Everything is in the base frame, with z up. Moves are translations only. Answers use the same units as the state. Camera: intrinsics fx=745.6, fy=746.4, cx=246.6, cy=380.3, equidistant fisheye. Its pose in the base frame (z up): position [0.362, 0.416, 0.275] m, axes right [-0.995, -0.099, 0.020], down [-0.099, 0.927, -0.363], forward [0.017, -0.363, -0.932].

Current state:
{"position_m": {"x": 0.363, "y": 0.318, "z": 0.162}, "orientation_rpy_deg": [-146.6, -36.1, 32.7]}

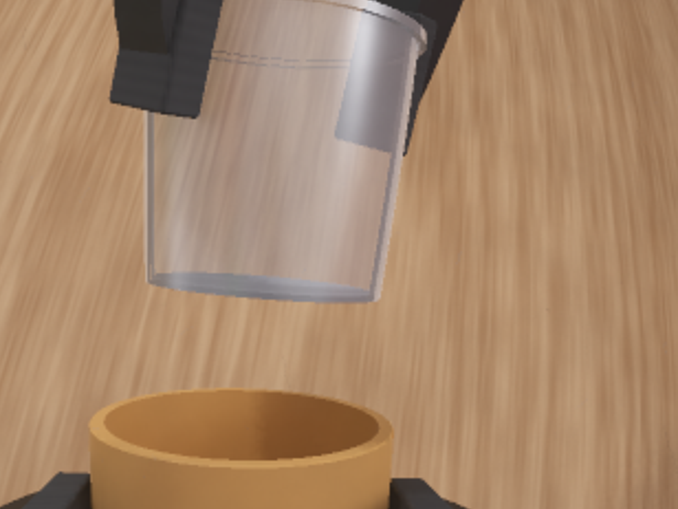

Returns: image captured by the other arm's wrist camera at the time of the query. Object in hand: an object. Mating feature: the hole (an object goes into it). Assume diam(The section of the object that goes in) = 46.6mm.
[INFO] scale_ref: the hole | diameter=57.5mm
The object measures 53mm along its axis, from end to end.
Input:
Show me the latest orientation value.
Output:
[-146.6, -36.1, 32.7]
